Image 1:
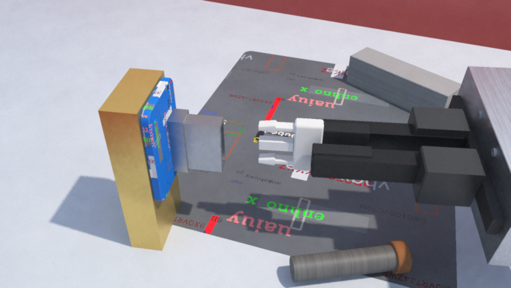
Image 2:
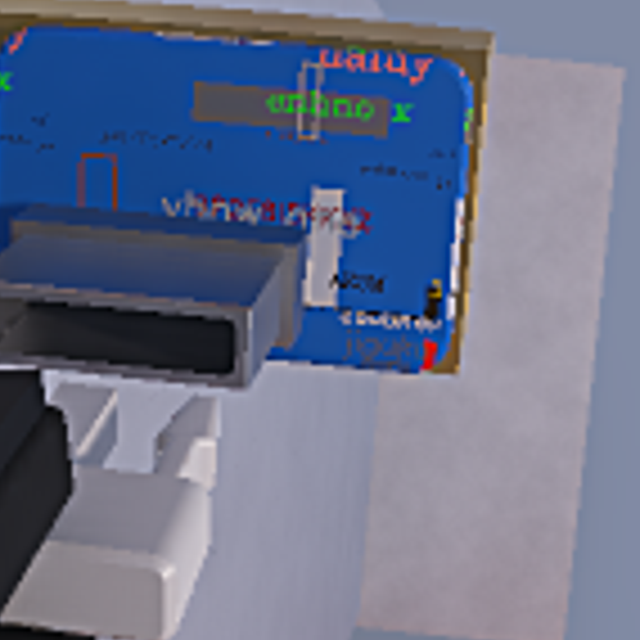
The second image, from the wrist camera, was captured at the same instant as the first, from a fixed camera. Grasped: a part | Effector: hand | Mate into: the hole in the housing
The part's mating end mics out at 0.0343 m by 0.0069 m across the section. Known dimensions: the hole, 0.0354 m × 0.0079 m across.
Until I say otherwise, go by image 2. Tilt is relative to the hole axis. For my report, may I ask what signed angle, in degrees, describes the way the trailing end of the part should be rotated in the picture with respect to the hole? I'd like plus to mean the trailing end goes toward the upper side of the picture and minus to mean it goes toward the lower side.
+2.3°

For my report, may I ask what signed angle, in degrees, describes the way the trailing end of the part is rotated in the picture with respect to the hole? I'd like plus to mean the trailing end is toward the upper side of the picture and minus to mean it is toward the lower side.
-2.3°

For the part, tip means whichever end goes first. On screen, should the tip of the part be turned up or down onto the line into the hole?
down

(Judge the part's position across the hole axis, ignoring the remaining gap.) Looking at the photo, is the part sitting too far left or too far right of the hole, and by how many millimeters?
Too far right, 5 mm

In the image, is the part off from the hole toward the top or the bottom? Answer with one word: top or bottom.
bottom

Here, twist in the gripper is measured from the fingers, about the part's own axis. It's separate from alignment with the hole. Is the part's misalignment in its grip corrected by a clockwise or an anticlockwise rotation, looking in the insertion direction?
Anticlockwise

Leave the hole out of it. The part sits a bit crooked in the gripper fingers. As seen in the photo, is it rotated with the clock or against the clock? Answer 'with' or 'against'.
with
